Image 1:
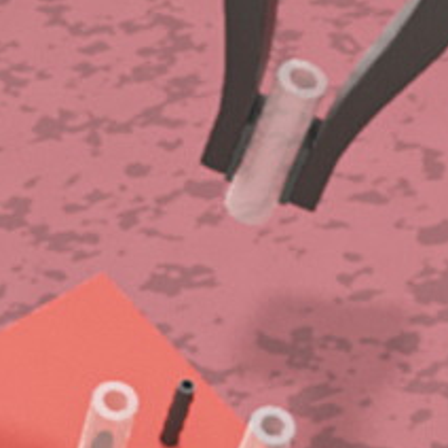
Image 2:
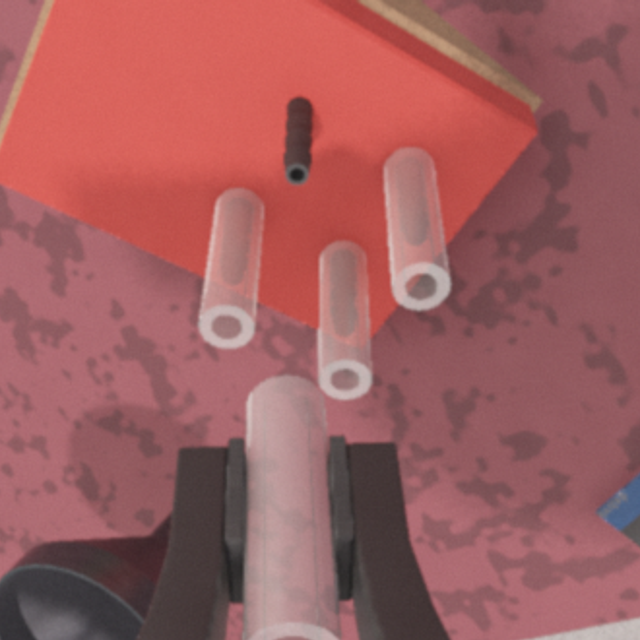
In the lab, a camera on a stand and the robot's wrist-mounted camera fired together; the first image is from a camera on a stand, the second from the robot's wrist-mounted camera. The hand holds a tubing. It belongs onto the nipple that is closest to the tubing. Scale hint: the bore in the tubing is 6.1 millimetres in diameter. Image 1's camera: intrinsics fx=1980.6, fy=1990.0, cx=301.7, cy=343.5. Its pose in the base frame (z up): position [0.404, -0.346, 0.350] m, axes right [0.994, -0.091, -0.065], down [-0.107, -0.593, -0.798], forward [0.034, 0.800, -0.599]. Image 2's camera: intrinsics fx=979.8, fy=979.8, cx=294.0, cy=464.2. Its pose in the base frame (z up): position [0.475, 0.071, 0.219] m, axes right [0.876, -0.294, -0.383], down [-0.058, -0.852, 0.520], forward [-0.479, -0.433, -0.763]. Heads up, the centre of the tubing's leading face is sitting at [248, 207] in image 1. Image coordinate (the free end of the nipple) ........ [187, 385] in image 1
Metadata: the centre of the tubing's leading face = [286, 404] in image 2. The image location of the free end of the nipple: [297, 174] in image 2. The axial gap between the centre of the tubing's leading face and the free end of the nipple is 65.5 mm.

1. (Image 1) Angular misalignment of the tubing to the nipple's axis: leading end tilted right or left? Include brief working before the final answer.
Leading end at [248, 207]
30 mm back along its center line: [287, 114]
If it were straight, that would be at [278, 118]
The difference has a component of 7.3 px right
At about 4.81 px/mm, that's 7.3 / 4.81 = 1.5 mm
Its tail end leans asin(1.5 / 30) = 3° that way, so its leading end points left
=> Left
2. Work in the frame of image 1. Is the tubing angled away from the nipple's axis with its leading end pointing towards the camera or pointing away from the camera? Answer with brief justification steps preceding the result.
Leading end at [248, 207]
30 mm back along its center line: [287, 114]
If it were straight, that would be at [278, 118]
The difference has a component of 6.5 px away from the camera
At about 3.52 px/mm, that's 6.5 / 3.52 = 1.8 mm
Its tail end leans asin(1.8 / 30) = 3° that way, so its leading end points towards the camera
=> Towards
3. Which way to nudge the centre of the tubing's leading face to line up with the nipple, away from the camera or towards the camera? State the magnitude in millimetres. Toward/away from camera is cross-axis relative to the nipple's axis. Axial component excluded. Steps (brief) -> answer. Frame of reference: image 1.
Image 1: leading end at [248, 207], nipple at [187, 385]
Image 2: leading end at [286, 404], nipple at [297, 174]
Let g be the gap along the axis, d the offset away from image 1's camera, and s the offset to the right in image 1
s ≈ 0.2 mm
In image 1 it looks 41.0 mm out along the axis: 0.58 g + 0.82 d = 41.0
In image 2 it looks 29.9 mm out along the axis: 0.51 g - 0.86 d - 0.09 s = 29.9
Solving: g = 65.2 mm, d = 3.9 mm
=> 3.9 mm towards
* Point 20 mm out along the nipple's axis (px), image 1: [202, 338]
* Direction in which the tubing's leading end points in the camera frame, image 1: [-0.29, 0.59, 0.75]
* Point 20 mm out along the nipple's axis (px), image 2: [294, 237]
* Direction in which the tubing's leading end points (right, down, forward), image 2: [-0.02, -0.69, 0.73]
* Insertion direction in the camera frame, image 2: [0.02, -0.73, 0.68]
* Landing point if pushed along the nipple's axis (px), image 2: [296, 155]
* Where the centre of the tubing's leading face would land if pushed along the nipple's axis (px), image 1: [192, 373]
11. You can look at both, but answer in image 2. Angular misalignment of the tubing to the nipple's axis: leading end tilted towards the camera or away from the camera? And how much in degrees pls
4° away
